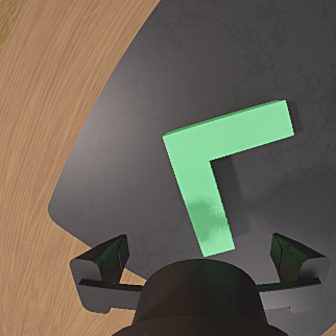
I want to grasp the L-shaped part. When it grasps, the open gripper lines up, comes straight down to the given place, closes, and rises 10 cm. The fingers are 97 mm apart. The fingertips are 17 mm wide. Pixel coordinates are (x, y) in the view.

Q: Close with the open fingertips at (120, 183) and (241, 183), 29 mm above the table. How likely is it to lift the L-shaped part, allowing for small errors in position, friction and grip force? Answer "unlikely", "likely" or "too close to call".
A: too close to call
